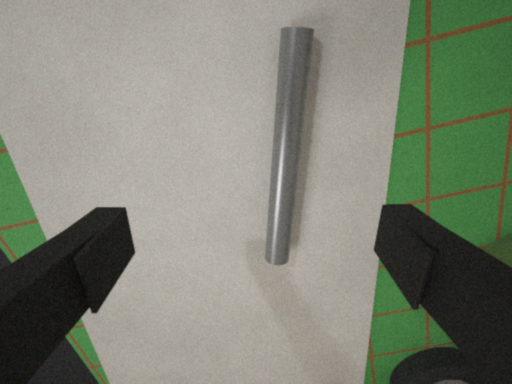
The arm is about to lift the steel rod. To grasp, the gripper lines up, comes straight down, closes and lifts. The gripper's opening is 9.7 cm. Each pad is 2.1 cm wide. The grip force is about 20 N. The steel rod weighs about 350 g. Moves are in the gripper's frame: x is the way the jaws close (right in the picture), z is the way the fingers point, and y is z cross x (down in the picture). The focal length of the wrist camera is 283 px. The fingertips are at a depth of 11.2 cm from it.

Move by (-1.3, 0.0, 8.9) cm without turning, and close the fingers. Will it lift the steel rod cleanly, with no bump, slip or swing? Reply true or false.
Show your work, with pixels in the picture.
Open fingertips: (163, 161) and (306, 160)
Their height above the table: 0.9 cm
Way in: clear.
The fingers overlap it by 1.0 cm from their tips.
Width at the pads: 1.8 cm
Once gripped, the pads press on it head-on.
Weight: about 350 g
Center of mass: (285, 162), 0.1 cm horizontally from the middle of where it's gripped
The pads can hold that.
Answer: true

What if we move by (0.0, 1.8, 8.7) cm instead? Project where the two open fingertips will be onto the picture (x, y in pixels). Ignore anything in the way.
(184, 187) and (323, 185)

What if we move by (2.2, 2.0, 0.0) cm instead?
(193, 270) and (422, 267)
